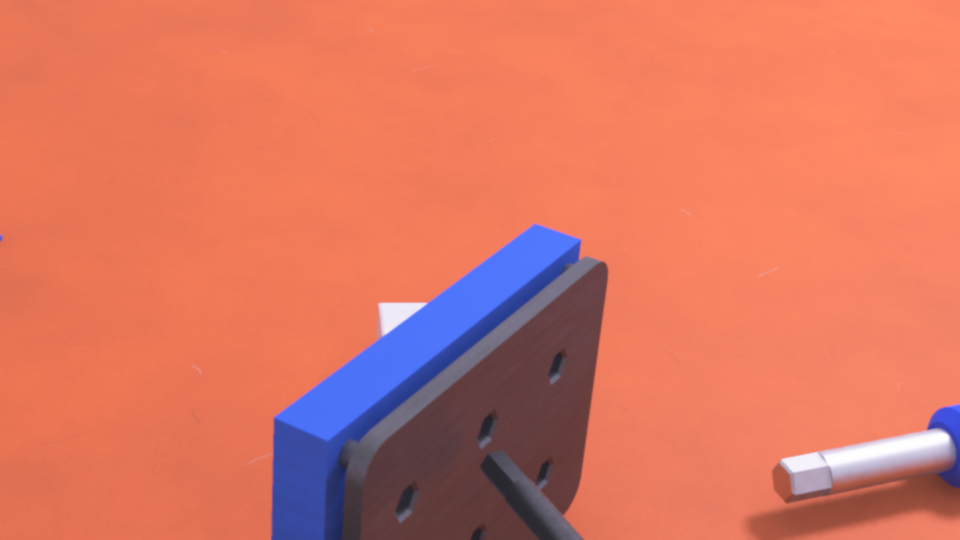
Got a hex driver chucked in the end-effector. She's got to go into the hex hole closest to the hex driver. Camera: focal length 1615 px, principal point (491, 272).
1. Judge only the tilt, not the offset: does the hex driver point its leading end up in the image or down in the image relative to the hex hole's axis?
up
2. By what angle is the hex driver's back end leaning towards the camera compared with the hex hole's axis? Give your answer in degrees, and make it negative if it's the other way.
+24
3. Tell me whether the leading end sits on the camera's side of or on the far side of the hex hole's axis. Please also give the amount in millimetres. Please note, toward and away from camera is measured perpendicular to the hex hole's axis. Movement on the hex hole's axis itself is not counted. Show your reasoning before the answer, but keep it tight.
Leading end at (492, 461), hex hole at (487, 429)
Gap along the axis ≈ 5.0 mm
Pushed straight in, it lands at (469, 452)
Its miss has a component of 8.2 px towards the camera
Scale that way ≈ 2.03 px/mm
Offset = 8.2 / 2.03 = 4.0 mm
Answer: 4.0 mm to the camera's side
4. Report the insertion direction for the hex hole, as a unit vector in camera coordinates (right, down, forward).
[-0.86, -0.31, 0.41]
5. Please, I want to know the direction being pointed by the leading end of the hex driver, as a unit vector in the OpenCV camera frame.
[-0.49, -0.46, 0.74]
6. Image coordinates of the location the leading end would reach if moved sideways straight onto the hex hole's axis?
(510, 438)
